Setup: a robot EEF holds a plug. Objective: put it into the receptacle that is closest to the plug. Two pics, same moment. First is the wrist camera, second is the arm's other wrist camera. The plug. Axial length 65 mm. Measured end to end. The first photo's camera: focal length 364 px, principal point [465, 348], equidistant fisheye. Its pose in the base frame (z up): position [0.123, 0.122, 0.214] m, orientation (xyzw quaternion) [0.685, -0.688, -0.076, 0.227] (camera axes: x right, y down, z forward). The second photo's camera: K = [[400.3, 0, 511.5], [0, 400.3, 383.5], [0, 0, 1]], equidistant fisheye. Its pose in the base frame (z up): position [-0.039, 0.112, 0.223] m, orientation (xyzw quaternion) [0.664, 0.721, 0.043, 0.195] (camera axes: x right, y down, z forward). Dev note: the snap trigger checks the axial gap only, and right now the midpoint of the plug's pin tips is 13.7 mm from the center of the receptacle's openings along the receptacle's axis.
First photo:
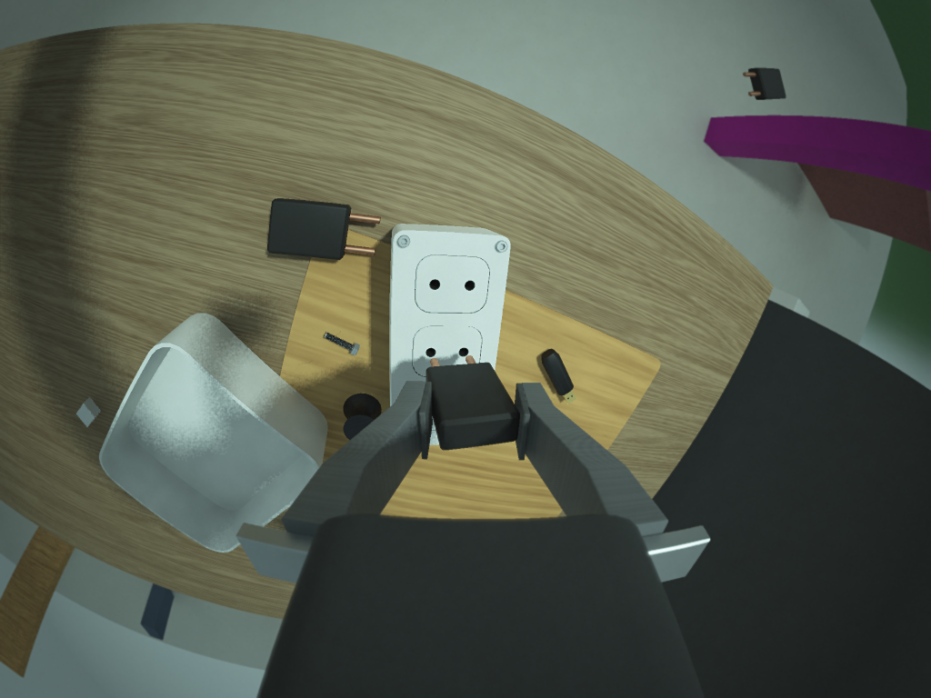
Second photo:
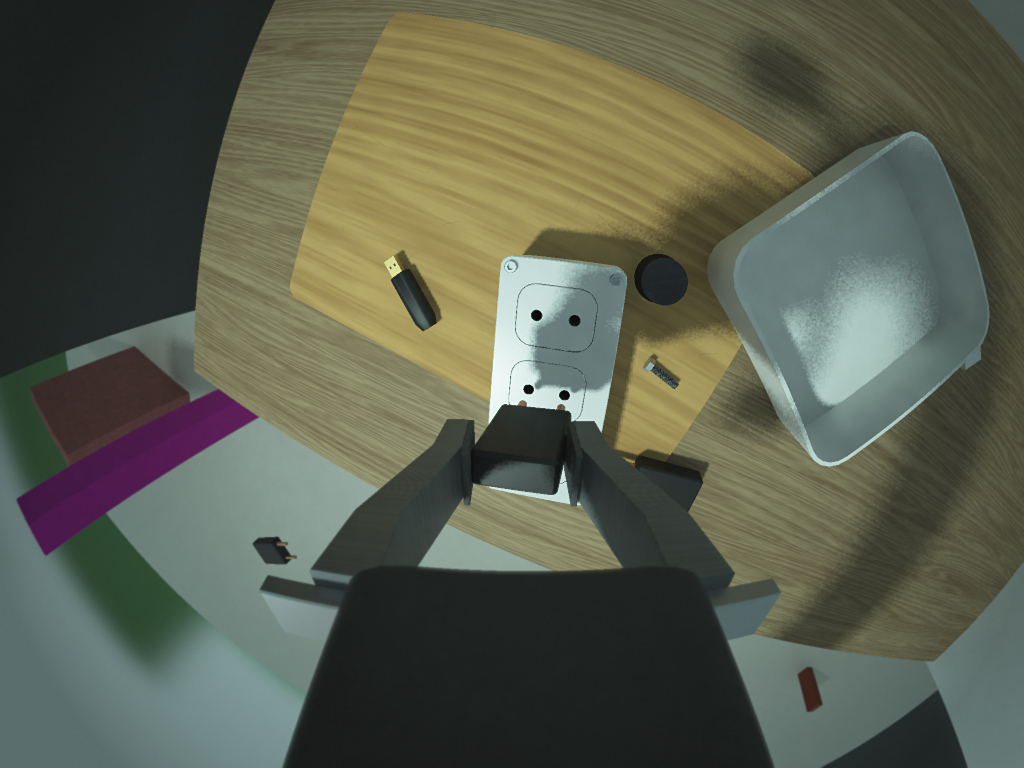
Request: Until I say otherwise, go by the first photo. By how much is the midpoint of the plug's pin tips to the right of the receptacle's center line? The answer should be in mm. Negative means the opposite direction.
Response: 0.7
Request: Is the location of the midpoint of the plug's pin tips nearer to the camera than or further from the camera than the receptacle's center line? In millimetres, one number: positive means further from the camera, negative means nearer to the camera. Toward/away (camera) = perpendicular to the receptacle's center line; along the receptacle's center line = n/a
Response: -1.9
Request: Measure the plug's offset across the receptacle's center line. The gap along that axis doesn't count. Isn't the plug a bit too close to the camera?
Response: Yes
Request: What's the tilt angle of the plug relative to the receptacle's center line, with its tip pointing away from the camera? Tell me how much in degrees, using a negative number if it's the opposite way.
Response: 0.0
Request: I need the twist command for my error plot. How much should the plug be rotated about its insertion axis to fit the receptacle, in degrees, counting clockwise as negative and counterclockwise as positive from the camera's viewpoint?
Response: -4.0°
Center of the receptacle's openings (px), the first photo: [447, 352]
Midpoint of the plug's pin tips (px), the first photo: [451, 359]
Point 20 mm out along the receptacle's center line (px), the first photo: [453, 368]
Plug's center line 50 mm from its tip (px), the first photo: [472, 412]
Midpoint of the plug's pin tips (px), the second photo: [542, 405]
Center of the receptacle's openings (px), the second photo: [546, 392]
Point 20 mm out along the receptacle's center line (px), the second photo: [540, 406]
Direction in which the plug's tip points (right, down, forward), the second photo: [0.22, -0.32, 0.92]
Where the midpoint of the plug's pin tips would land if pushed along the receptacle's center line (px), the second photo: [546, 396]
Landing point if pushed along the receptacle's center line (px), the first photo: [447, 349]
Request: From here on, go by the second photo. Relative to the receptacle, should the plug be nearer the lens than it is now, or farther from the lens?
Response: Nearer
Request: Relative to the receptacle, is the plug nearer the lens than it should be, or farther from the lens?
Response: Farther
